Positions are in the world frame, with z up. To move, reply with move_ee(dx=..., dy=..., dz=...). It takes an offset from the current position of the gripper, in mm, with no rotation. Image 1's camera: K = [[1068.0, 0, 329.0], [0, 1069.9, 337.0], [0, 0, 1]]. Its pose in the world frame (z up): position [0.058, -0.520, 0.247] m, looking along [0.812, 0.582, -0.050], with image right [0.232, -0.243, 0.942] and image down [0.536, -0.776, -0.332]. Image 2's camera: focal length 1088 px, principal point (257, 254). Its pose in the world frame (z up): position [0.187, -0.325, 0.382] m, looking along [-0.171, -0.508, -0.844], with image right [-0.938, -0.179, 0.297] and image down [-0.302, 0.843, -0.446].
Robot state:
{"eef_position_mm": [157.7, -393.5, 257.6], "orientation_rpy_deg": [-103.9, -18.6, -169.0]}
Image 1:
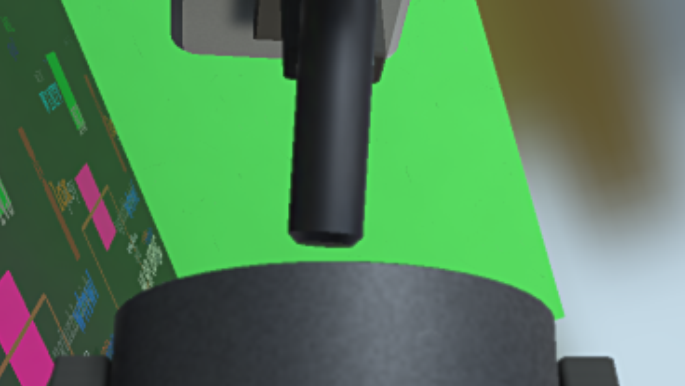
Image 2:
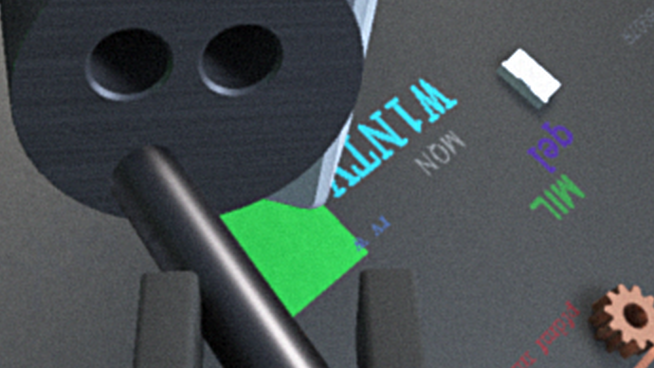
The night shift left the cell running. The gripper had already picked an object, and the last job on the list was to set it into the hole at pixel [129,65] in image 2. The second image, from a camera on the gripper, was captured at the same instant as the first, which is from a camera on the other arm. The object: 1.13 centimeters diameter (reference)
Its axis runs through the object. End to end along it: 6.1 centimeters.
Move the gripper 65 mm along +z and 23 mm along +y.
move_ee(dx=0.0, dy=23.0, dz=65.0)
